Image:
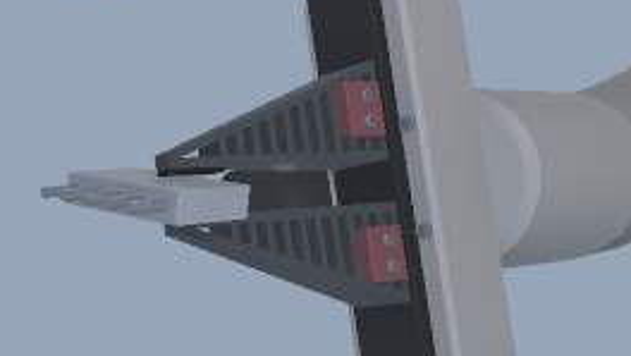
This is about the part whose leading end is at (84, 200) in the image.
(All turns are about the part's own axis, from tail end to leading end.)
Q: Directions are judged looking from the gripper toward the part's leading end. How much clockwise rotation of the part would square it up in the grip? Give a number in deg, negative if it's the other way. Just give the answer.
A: 18

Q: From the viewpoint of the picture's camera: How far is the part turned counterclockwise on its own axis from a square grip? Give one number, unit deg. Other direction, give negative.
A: -18

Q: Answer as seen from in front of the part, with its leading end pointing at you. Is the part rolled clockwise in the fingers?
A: yes

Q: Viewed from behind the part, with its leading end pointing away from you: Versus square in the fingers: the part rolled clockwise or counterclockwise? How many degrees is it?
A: counterclockwise, 18 degrees
